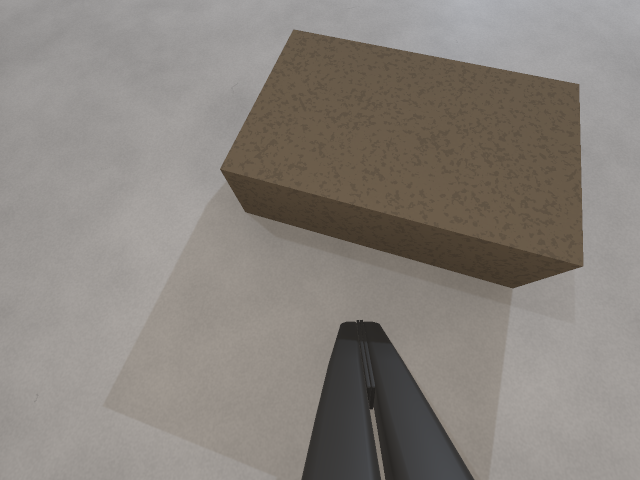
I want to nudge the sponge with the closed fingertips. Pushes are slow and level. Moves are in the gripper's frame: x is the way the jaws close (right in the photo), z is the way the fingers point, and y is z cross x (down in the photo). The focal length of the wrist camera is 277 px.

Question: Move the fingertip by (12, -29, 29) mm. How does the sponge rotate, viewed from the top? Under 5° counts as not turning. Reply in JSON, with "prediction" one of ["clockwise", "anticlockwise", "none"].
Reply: {"prediction": "none"}

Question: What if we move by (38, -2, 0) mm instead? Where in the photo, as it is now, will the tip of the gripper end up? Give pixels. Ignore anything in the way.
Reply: (491, 323)
